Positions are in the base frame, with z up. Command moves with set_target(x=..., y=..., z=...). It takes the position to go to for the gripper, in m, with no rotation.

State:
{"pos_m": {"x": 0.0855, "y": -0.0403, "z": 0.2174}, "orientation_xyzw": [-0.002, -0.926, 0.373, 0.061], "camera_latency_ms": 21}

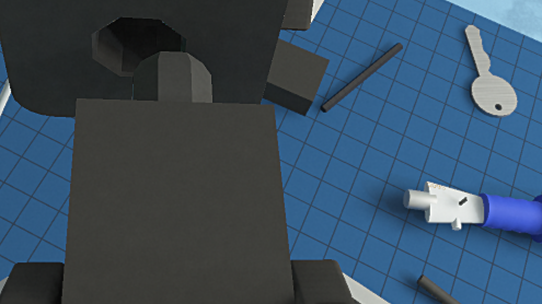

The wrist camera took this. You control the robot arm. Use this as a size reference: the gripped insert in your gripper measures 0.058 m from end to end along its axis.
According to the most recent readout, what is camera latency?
21 ms
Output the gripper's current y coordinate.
-0.0403
